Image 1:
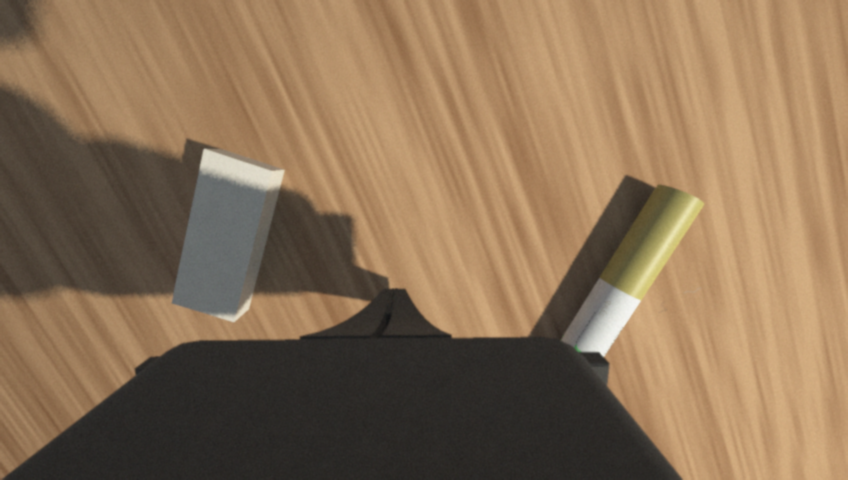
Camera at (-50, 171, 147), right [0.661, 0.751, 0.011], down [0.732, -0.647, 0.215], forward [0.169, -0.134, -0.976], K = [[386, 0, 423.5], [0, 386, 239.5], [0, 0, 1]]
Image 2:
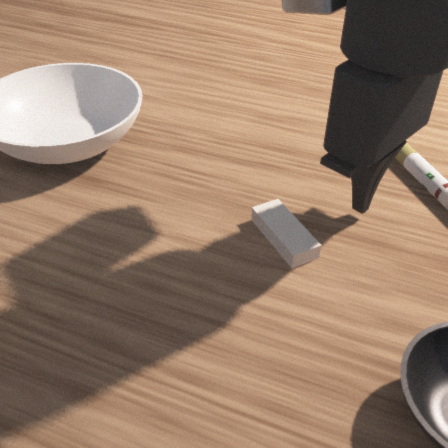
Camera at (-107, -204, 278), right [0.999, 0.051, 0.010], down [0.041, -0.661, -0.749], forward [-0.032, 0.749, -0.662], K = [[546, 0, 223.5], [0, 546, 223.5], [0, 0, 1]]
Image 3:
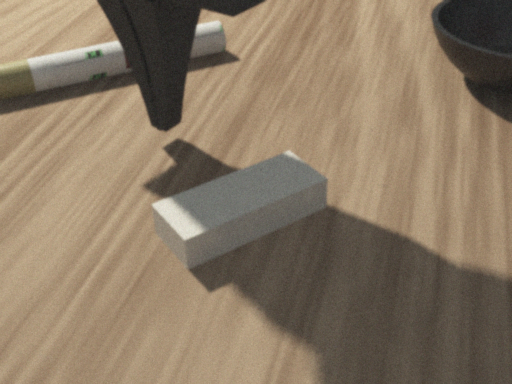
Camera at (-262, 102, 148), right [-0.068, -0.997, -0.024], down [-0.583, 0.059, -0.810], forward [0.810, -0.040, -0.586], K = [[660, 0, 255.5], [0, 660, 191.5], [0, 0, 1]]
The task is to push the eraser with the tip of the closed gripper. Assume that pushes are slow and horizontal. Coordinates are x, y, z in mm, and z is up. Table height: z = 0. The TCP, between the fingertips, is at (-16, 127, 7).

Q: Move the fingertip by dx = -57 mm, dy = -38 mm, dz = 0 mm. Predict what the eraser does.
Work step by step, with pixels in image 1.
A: The push goes from (394, 299) to (216, 255).
In image 1, it goes mostly left.
The center of mass is at (228, 236).
The push's line passes below the center of mass.
Pushing left, below the center of mass, turns it clockwise.
Answer: It slides, and turns clockwise by about 30° (seen from above).
